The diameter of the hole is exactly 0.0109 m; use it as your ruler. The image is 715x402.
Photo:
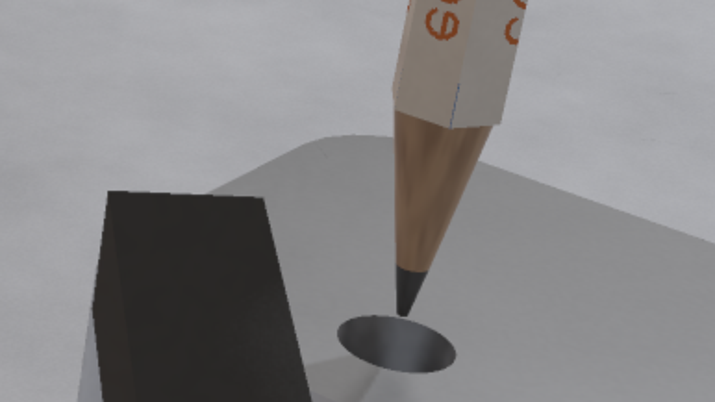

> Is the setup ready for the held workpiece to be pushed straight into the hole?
Yes. It's lined up and straight, so guide it straight in.
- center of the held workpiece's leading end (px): (402,314)
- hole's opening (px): (396,343)
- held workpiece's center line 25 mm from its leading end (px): (454,60)
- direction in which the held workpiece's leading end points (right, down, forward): [-0.09, 0.91, 0.40]
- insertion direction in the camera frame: [-0.09, 0.91, 0.40]
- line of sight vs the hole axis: 63.5°
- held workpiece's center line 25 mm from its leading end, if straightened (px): (455,60)
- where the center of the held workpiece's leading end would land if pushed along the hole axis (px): (396,344)
